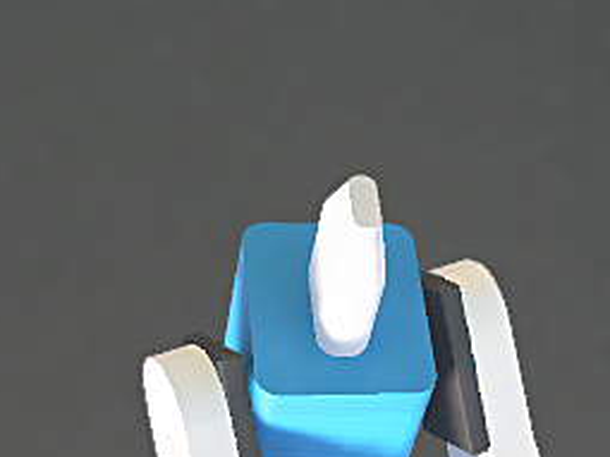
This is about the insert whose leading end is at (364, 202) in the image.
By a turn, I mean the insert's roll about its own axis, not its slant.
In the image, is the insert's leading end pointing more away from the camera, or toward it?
toward
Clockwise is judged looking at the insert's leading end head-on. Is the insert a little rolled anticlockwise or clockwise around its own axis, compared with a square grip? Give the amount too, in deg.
clockwise, 18°
